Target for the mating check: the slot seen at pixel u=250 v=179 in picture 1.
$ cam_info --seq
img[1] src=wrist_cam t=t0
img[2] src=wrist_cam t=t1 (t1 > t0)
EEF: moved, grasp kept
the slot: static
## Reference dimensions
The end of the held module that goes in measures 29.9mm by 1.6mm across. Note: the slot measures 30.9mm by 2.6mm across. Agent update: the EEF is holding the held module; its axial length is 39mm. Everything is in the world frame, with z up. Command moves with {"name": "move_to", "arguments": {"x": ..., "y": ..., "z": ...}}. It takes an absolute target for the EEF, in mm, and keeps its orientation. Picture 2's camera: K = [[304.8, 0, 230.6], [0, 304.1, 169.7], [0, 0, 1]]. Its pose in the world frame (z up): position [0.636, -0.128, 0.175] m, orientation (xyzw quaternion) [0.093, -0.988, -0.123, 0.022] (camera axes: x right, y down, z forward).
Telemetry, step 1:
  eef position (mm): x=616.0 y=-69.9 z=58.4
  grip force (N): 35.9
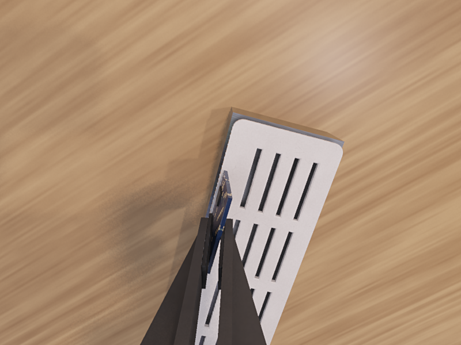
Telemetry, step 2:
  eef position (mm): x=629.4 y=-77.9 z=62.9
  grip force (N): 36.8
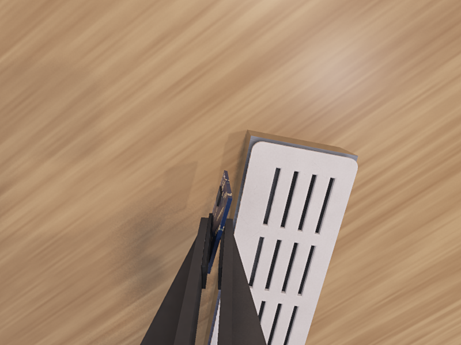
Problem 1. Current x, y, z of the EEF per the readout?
x=629.4 y=-77.9 z=62.9
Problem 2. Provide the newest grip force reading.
36.8 N
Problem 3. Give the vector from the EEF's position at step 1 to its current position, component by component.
x=13.4 y=-8.0 z=4.5
